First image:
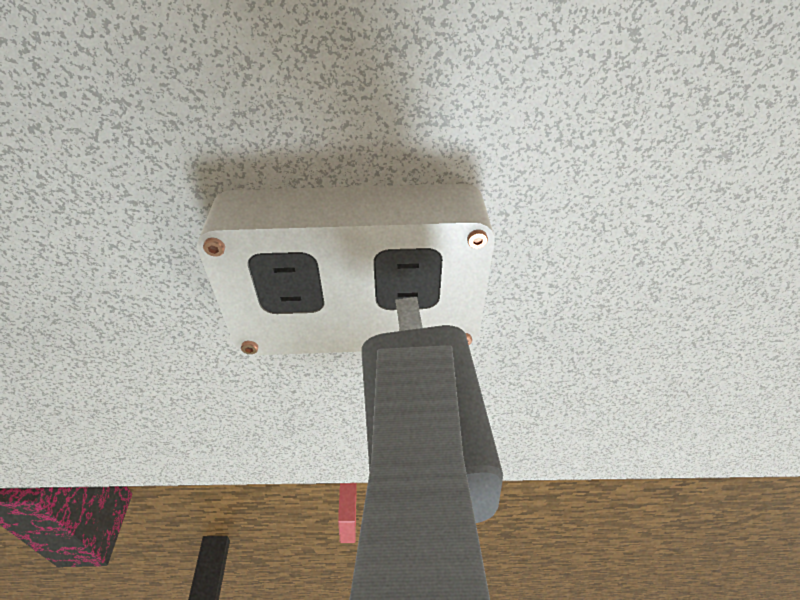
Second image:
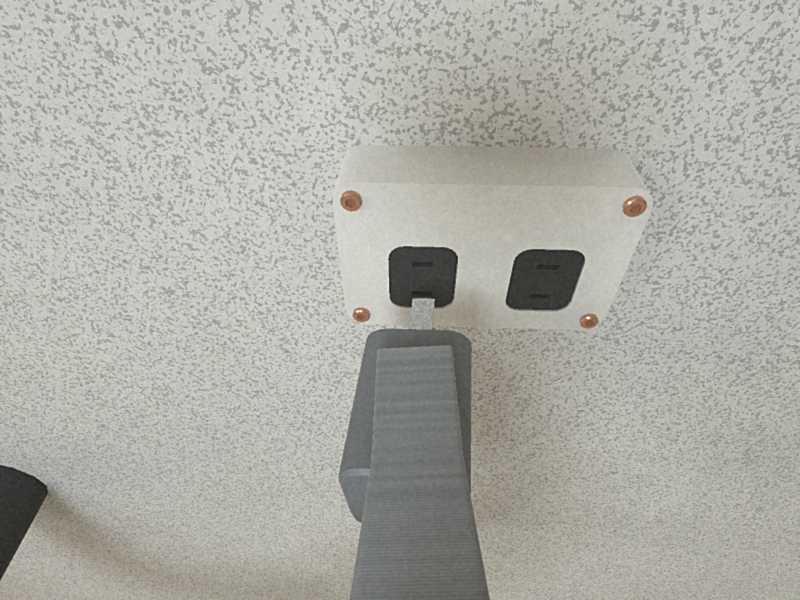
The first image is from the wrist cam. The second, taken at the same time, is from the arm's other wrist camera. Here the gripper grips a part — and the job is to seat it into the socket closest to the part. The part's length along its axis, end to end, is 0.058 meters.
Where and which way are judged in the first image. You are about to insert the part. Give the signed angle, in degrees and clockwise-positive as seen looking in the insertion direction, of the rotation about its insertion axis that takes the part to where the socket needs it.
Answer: +4°
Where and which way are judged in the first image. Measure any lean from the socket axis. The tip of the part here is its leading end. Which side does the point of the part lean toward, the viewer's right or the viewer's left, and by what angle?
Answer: The viewer's left, 4°
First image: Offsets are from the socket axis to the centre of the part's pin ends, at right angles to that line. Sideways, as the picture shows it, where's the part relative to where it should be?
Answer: Too far left
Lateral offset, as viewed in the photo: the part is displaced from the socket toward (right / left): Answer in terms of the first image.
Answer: Left
